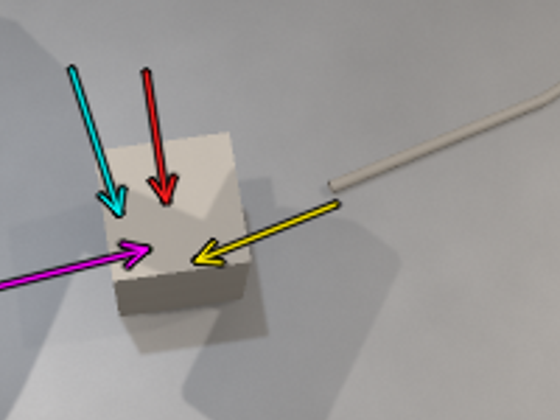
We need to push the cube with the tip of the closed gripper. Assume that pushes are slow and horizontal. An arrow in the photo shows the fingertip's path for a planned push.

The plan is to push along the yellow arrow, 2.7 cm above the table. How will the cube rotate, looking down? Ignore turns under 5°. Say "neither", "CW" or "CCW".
CW
